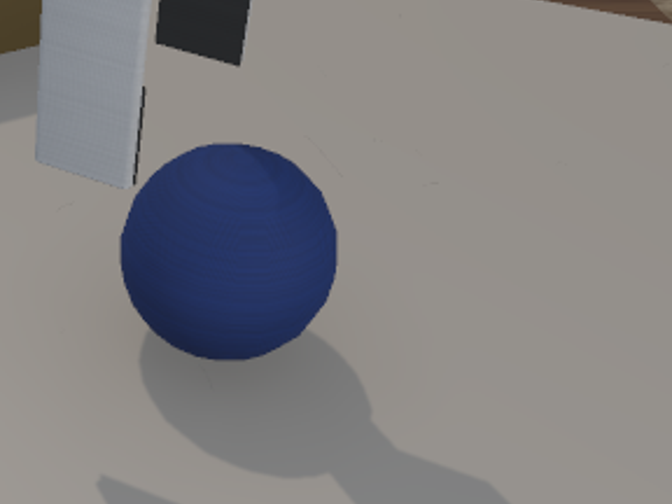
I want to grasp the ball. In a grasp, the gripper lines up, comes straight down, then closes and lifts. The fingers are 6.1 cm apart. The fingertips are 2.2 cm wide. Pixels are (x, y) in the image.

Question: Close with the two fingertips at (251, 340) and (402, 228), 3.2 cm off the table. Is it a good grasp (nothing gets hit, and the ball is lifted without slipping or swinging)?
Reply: No.
